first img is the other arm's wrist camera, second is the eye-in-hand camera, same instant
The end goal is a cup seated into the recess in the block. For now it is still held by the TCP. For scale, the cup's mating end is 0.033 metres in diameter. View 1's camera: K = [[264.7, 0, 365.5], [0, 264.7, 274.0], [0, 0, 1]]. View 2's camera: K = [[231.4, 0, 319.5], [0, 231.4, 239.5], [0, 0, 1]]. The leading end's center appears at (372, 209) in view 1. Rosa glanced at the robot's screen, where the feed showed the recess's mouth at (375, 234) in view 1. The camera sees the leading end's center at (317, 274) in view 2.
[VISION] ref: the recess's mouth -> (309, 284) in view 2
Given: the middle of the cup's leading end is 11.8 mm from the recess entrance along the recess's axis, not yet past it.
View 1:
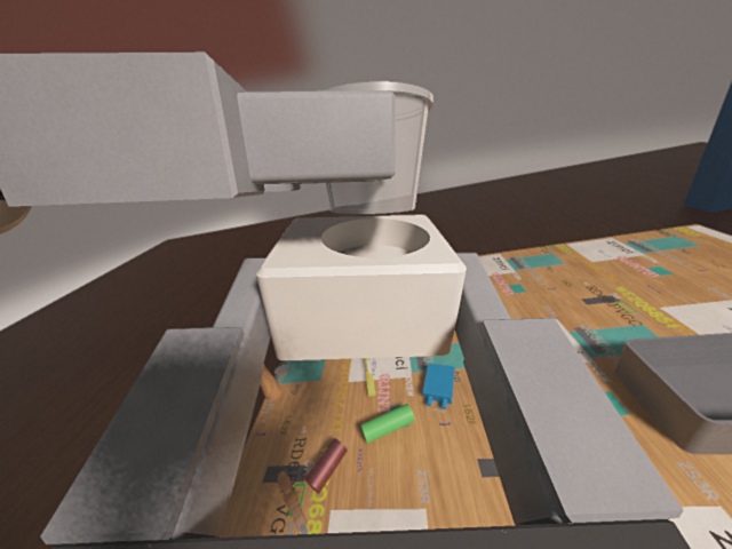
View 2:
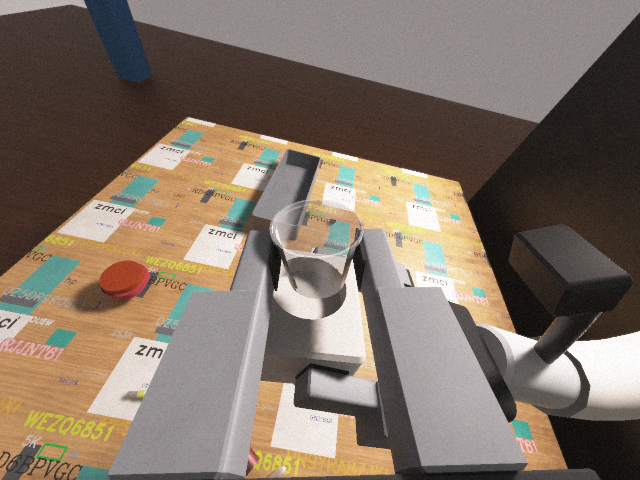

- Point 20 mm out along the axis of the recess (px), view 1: (375, 186)
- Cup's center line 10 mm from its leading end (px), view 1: (371, 182)
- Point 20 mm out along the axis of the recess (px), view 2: (314, 262)
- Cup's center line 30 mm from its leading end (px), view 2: (316, 234)
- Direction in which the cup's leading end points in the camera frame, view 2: [0.00, 0.74, 0.67]
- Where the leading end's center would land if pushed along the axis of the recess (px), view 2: (314, 286)
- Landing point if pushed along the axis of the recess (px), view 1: (372, 237)
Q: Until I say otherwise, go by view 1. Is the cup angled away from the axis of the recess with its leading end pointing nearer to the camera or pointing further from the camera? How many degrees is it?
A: Nearer, 10°
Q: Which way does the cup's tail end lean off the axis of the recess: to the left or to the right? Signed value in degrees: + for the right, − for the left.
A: -1
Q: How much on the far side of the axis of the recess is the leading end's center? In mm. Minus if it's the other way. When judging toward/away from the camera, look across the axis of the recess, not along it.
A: -2.9
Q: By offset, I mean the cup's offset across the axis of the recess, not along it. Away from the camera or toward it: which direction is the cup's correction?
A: Away from the camera.
